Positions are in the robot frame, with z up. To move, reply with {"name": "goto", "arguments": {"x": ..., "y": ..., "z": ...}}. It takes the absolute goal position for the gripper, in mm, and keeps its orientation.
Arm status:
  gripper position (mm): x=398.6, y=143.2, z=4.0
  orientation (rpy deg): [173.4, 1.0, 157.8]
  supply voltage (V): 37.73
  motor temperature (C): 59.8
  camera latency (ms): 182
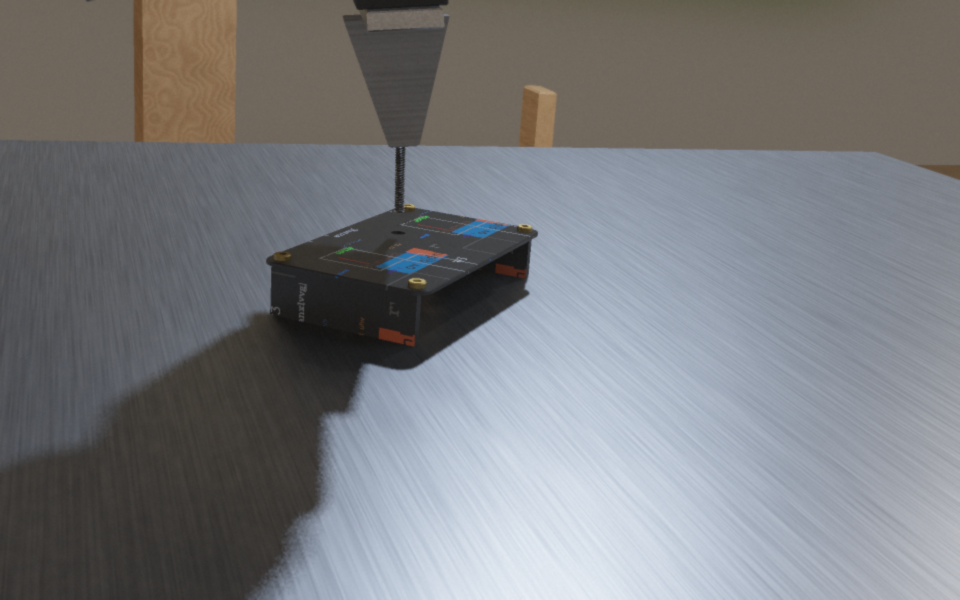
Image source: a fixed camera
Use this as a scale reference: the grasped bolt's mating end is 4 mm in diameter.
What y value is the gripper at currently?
143.2 mm
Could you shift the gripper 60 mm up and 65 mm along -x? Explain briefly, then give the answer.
Now at x=398.6, y=143.2, z=4.0
Move by x=-65.0, y=0.0, z=60.0
x: 398.6 - 65.0 = 333.6
y: 143.2 + 0.0 = 143.2
z: 4.0 + 60.0 = 64.0
Final answer: {"name": "goto", "arguments": {"x": 333.6, "y": 143.2, "z": 64.0}}
